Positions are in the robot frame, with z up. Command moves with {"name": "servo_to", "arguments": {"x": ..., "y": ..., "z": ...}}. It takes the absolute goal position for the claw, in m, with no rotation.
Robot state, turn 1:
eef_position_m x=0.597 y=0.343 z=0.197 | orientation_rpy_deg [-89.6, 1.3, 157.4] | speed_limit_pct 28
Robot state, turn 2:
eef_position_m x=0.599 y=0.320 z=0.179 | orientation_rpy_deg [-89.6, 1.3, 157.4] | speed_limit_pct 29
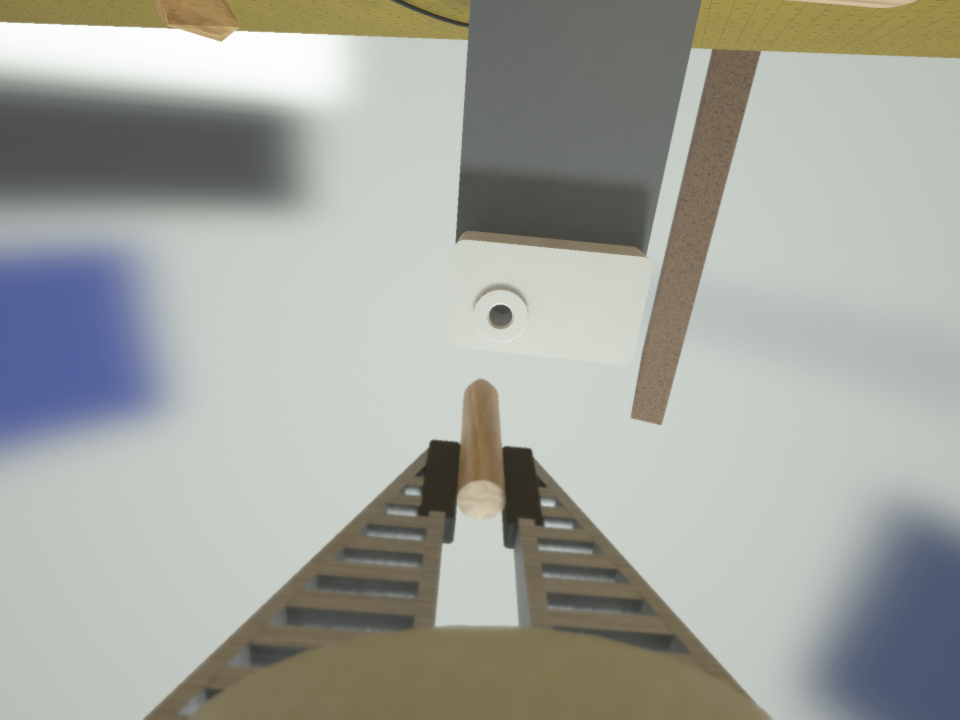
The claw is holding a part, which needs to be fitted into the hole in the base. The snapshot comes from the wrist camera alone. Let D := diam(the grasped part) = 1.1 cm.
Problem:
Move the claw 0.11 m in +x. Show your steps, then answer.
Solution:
Now at x=0.599 y=0.320 z=0.179
Move by x=0.110 y=0.000 z=0.000
x: 0.599 + 0.110 = 0.709
y: 0.320 + 0.000 = 0.320
z: 0.179 + 0.000 = 0.179
Answer: {"name": "servo_to", "arguments": {"x": 0.709, "y": 0.320, "z": 0.179}}

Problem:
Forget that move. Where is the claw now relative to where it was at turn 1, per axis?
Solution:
x=0.002 y=-0.023 z=-0.018
